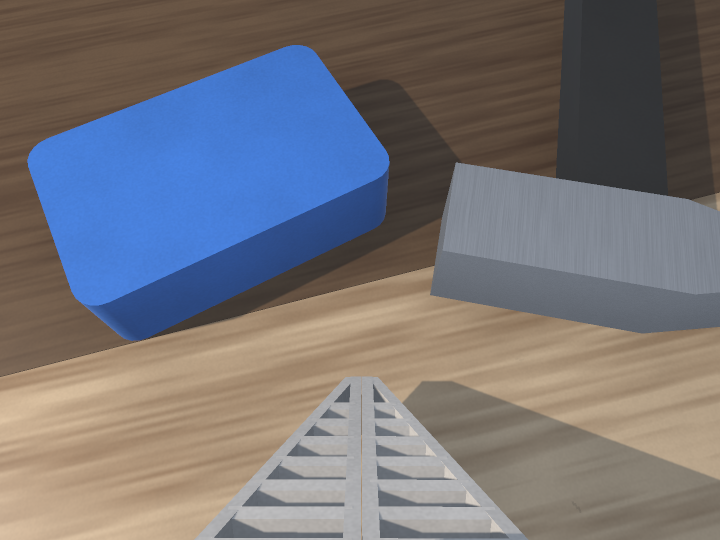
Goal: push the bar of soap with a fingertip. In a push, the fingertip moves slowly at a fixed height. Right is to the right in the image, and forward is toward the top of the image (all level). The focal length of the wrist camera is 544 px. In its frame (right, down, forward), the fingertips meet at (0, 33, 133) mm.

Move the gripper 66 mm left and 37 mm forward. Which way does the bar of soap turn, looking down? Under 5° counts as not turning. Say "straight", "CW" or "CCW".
CW

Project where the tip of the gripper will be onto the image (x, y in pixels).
(122, 267)

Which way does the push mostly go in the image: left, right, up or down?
left

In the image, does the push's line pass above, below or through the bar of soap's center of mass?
Below it
